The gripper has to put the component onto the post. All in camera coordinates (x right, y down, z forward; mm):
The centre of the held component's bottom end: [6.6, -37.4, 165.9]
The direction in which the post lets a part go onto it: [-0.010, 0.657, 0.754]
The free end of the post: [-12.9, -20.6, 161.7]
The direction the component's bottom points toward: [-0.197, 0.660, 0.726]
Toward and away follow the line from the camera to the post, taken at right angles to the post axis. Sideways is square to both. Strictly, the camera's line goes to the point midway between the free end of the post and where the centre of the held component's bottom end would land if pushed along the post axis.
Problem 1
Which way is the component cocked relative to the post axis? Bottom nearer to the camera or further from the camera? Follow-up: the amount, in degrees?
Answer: 1° nearer
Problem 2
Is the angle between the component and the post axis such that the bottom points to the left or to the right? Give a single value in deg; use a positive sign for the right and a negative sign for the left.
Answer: -11
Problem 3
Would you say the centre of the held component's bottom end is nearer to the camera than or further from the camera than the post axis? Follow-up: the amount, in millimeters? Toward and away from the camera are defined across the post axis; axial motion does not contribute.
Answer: 15.1 mm further
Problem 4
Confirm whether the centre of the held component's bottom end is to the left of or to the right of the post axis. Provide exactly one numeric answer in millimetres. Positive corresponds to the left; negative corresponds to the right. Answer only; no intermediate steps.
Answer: -19.6
